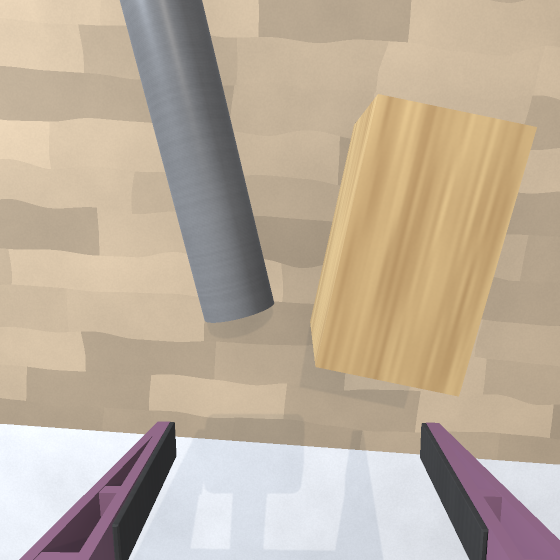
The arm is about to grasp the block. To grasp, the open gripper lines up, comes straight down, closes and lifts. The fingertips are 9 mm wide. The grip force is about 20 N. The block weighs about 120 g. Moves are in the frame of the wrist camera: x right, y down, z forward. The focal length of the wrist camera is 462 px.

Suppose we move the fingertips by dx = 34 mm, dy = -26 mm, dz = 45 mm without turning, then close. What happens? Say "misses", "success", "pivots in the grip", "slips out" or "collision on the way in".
success

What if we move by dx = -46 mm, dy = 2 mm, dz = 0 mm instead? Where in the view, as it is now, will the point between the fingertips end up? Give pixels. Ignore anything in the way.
(111, 448)

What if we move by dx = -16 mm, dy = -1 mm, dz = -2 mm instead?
(230, 436)

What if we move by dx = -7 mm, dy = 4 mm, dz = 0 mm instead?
(270, 456)

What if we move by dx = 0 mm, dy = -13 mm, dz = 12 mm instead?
(295, 375)
